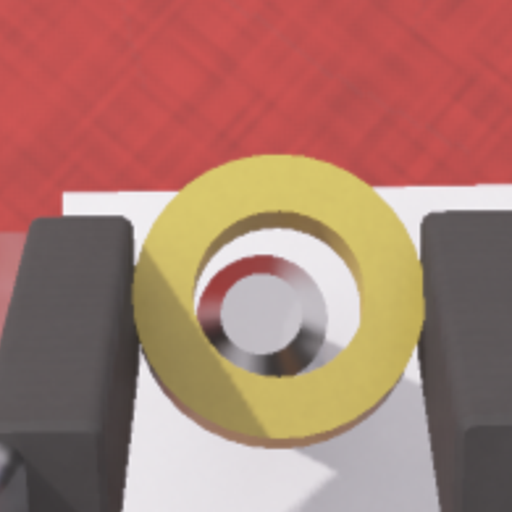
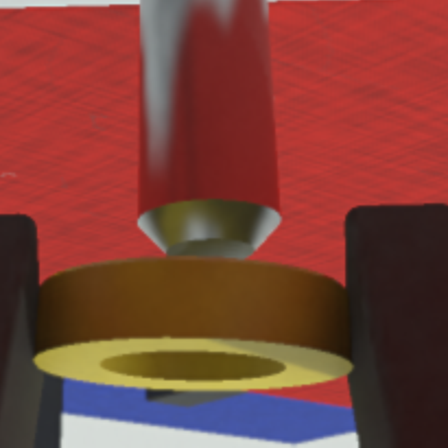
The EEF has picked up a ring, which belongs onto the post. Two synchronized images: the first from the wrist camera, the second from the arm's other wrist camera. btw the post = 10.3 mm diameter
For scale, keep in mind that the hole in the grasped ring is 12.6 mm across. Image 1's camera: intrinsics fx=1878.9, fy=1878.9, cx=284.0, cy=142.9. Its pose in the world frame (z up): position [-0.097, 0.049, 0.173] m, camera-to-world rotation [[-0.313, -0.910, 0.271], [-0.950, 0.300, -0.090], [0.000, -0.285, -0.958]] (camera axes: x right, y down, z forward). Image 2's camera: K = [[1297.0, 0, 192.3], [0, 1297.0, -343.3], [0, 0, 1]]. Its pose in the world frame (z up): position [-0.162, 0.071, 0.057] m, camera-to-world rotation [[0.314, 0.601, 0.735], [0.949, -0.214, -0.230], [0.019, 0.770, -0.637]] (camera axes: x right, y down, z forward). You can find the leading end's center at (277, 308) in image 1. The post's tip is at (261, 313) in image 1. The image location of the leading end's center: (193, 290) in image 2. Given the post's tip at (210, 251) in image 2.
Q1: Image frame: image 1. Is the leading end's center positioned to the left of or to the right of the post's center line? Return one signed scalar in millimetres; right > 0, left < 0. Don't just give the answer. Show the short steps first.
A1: Leading end at (277, 308), post at (261, 313)
Gap along the axis ≈ 2.6 mm
Pushed straight on, it lands at (277, 315)
Its miss has a component of 15.6 px right
Scale that way ≈ 13.01 px/mm
Offset = 15.6 / 13.01 = 1.2 mm
=> 1.2
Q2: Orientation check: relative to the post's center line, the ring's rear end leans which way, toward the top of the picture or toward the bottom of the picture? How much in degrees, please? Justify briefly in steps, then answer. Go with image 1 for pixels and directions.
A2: Leading end at (277, 308)
10 mm back along its center line: (281, 273)
If it were straight, that would be at (276, 280)
The difference has a component of 6.7 px toward the top of the picture
At about 13.89 px/mm, that's 6.7 / 13.89 = 0.5 mm
Its rear end leans asin(0.5 / 10) = 3° that way, so its leading end points toward the bottom of the picture
=> Up, 3°
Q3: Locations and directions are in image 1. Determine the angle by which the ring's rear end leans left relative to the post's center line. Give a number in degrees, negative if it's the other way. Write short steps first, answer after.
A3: Leading end at (277, 308)
10 mm back along its center line: (281, 273)
If it were straight, that would be at (276, 280)
The difference has a component of 5.0 px right
At about 14.19 px/mm, that's 5.0 / 14.19 = 0.4 mm
Its rear end leans asin(0.4 / 10) = 2° that way, so its leading end points left
=> -2
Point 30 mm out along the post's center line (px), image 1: (256, 217)
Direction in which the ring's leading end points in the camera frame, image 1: [-0.04, 0.33, 0.94]
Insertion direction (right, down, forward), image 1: [0.00, 0.29, 0.96]
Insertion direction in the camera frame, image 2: [-0.02, -0.77, 0.64]
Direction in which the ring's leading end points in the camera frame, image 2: [0.02, -0.80, 0.60]
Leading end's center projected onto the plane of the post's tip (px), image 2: (193, 251)
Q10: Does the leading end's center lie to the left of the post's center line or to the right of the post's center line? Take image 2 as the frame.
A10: Left
